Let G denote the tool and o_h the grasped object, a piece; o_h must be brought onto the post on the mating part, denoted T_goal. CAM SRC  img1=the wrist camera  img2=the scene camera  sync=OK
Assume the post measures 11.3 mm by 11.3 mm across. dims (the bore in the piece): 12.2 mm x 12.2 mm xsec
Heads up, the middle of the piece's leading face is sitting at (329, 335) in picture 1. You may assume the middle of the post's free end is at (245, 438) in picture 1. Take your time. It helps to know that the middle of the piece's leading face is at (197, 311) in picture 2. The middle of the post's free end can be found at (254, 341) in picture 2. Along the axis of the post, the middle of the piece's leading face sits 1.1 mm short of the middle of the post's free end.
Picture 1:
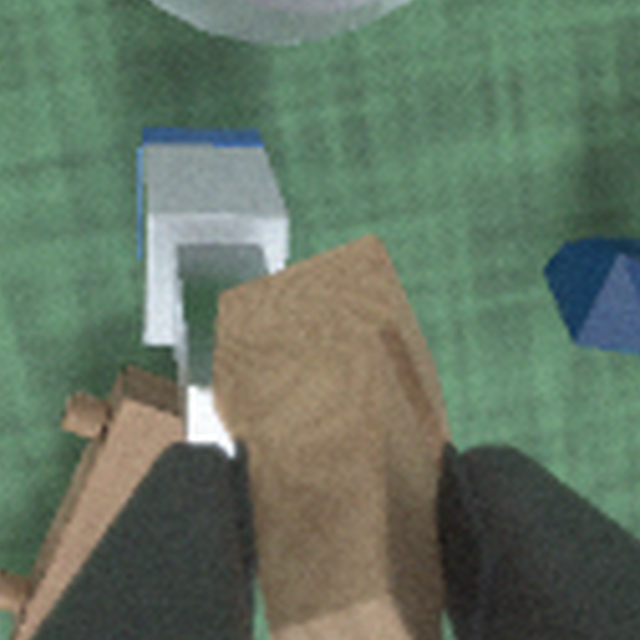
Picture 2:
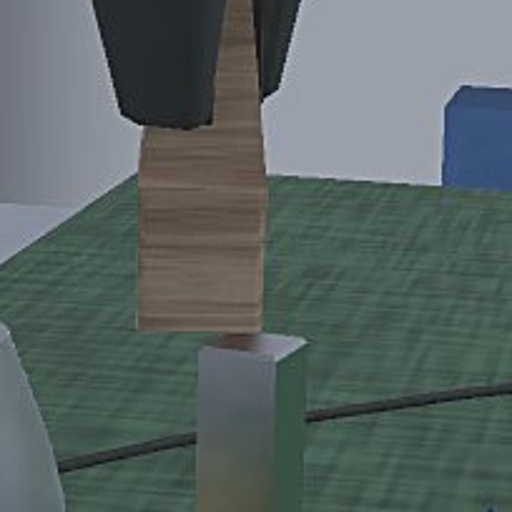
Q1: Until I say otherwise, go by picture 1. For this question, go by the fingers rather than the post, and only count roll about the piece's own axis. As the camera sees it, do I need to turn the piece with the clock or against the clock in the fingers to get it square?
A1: with
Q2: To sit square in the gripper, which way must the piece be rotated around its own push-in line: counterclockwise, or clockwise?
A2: It must be rotated clockwise, by 26.3 degrees.
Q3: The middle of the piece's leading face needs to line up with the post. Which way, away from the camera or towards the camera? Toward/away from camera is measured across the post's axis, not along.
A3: Away
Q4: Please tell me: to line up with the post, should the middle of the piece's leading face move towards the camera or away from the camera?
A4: Away
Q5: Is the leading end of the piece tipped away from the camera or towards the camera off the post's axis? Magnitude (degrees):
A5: Towards, 1.4 degrees
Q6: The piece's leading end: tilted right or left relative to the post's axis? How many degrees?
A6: Right, 6.4 degrees
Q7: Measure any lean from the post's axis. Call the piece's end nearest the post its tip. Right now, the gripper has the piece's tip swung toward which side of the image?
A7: Right
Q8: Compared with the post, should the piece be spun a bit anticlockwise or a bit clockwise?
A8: clockwise
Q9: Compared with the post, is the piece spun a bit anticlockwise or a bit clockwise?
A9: anticlockwise
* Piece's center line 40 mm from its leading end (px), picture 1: (349, 576)
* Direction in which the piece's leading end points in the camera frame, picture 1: [0.01, -0.47, 0.88]
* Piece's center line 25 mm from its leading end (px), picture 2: (202, 141)
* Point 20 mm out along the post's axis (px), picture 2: (257, 198)
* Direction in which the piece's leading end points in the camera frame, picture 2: [-0.08, 0.94, 0.32]
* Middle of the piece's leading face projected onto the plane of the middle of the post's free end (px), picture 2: (197, 318)
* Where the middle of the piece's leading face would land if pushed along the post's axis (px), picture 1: (327, 331)
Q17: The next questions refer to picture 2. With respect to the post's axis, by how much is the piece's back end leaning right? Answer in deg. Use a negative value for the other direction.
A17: +0.6
